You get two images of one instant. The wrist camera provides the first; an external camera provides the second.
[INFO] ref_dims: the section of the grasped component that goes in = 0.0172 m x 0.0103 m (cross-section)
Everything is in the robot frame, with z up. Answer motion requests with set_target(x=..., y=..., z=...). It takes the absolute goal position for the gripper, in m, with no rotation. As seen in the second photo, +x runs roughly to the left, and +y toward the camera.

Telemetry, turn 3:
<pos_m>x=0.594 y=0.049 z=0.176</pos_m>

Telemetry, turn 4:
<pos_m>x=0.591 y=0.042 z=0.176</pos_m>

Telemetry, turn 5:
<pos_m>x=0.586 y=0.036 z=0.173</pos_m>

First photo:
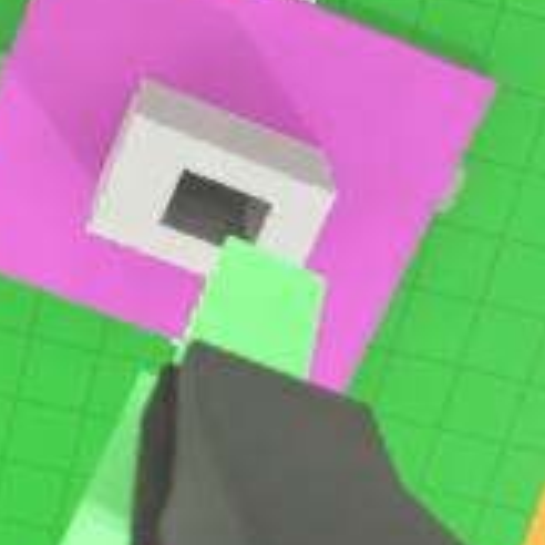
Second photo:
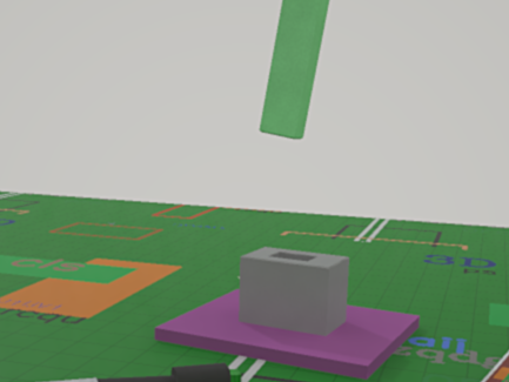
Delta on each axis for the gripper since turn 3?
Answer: x=-0.008 y=-0.013 z=-0.003
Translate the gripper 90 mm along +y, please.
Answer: set_target(x=0.586, y=0.126, z=0.173)
